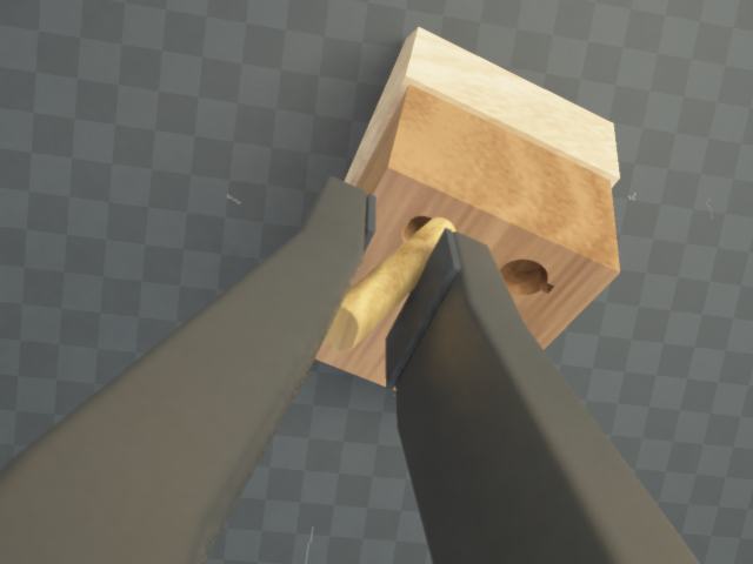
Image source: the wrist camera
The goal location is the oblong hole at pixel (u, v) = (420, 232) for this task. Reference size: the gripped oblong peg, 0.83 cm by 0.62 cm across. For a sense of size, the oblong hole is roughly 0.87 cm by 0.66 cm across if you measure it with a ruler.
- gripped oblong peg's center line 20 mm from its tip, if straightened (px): [428, 313]
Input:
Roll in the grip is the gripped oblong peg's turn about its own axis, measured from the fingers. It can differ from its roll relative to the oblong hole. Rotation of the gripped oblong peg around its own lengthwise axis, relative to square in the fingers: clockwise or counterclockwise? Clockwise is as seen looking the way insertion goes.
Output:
counterclockwise
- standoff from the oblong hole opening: 13 mm
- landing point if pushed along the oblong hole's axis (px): [446, 196]
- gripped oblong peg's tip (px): [439, 237]
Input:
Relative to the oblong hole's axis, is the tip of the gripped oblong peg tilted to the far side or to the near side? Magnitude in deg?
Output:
13° to the far side
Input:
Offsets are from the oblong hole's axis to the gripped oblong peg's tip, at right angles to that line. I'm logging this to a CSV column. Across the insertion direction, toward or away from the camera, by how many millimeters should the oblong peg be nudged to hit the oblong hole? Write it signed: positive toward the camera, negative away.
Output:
-11
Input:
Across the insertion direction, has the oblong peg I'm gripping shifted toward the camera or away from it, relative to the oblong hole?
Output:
It has shifted toward the camera.
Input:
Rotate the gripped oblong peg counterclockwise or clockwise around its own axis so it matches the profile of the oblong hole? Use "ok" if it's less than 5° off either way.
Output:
clockwise
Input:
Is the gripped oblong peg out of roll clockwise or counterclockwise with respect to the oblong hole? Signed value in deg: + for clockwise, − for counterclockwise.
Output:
-11
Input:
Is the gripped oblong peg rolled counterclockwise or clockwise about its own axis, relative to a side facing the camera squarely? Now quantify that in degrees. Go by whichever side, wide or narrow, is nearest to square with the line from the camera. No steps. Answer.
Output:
23° counterclockwise
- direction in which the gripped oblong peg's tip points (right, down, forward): [0.47, -0.43, 0.77]
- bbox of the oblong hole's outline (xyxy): [403, 217, 438, 247]
